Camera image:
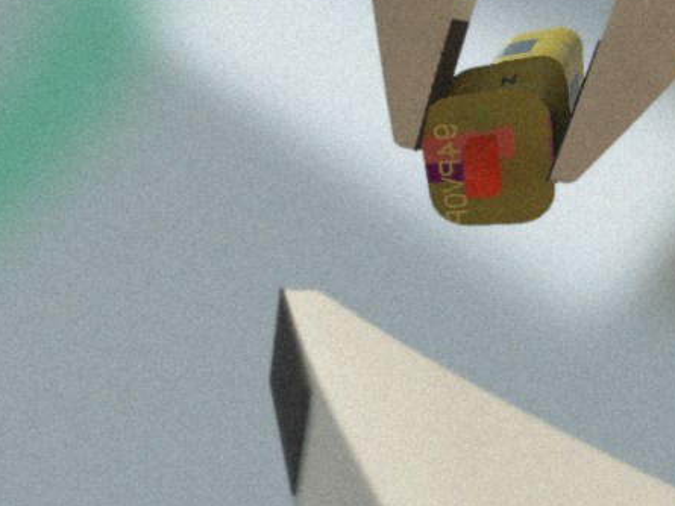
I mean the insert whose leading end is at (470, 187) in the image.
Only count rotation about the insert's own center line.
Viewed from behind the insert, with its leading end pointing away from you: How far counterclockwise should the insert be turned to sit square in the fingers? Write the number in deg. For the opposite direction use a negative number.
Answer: 20
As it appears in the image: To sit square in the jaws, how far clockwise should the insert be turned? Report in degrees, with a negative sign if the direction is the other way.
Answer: 20
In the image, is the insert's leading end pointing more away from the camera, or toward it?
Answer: toward
